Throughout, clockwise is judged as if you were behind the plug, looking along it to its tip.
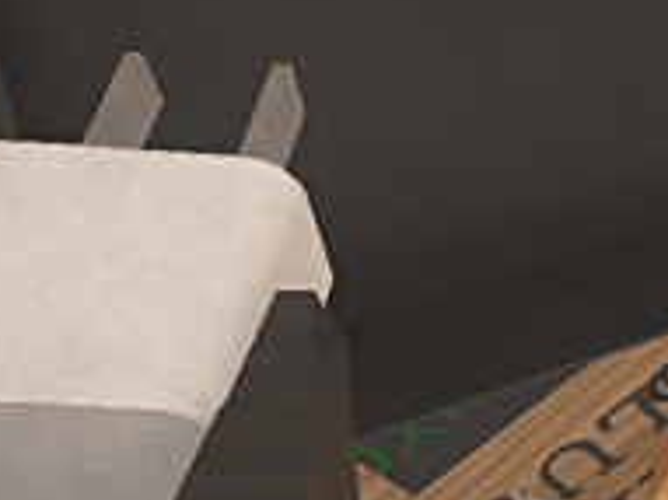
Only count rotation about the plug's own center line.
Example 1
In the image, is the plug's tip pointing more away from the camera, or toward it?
away
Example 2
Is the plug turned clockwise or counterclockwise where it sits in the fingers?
clockwise
